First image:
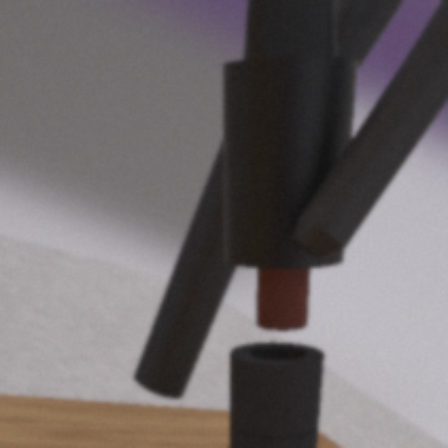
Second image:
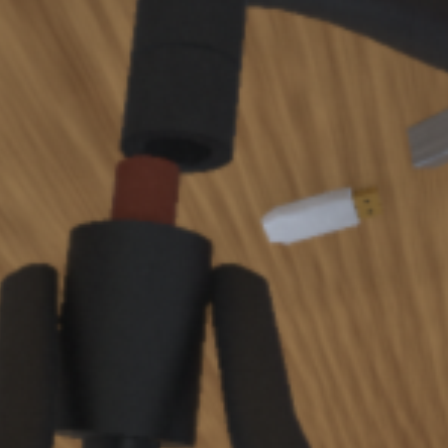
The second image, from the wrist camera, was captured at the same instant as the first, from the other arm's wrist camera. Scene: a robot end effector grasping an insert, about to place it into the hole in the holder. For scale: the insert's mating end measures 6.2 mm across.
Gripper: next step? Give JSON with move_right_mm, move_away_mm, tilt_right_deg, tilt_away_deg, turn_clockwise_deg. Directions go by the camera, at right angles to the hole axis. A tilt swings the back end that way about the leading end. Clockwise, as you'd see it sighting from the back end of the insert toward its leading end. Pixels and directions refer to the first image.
{"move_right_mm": -0.4, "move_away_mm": -3.1, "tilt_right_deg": 1, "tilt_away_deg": 1, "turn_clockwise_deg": 0}
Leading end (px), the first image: [281, 325]
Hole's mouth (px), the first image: [277, 352]
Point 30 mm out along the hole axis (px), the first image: [290, 44]
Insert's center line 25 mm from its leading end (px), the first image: [289, 77]
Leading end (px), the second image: [148, 167]
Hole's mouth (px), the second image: [176, 152]
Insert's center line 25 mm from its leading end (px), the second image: [121, 427]
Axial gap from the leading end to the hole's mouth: 3 mm
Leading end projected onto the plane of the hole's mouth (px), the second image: [151, 142]
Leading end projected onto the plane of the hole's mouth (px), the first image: [280, 346]
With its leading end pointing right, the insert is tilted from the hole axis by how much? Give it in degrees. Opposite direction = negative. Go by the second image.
0
